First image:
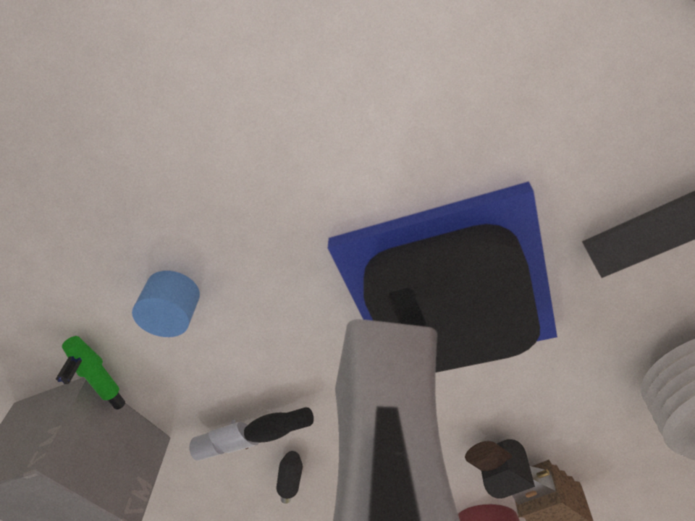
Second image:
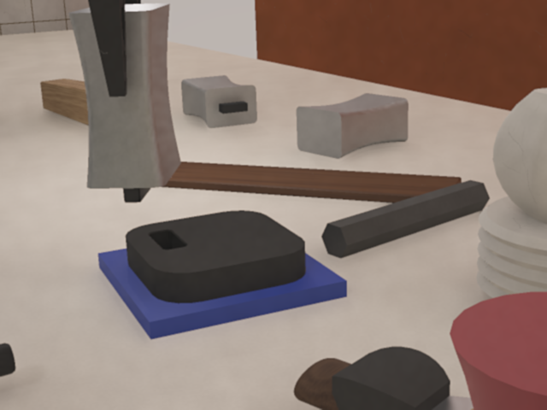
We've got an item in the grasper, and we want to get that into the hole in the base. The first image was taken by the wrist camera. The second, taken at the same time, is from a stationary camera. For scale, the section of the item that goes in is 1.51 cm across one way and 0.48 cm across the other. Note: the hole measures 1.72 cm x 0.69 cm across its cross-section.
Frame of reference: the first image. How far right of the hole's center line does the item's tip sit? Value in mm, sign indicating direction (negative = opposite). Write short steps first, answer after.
Tip at (382, 344), hole at (407, 311)
Gap along the axis ≈ 13.4 mm
Pushed straight in, it lands at (381, 308)
Its miss has a component of 25.9 px left
Scale that way ≈ 3.51 px/mm
Offset = 25.9 / 3.51 = 7.4 mm
Final answer: -7.4
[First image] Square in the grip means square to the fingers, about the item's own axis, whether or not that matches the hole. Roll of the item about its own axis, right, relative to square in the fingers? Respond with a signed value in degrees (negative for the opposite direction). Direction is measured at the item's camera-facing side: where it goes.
+7
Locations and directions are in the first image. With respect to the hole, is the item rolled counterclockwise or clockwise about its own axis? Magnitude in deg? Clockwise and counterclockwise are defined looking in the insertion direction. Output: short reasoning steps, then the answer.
Across its tip, its midline runs from (374, 343) to (391, 345)
Matched to the hole, that would run from (374, 346) to (390, 342)
So it's rolled about 28° clockwise
Final answer: 28 degrees clockwise
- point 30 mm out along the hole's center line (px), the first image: (415, 401)
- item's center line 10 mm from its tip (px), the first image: (383, 375)
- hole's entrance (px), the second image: (167, 239)
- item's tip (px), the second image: (138, 195)
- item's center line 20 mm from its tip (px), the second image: (132, 127)
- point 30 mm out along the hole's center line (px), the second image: (159, 139)
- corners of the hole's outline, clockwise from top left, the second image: (147, 233), (169, 229), (188, 245), (164, 250)
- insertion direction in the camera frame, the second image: [0.04, 0.96, 0.29]
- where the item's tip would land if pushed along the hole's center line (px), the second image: (141, 239)
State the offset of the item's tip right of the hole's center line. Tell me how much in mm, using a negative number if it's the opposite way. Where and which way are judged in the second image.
-7.4
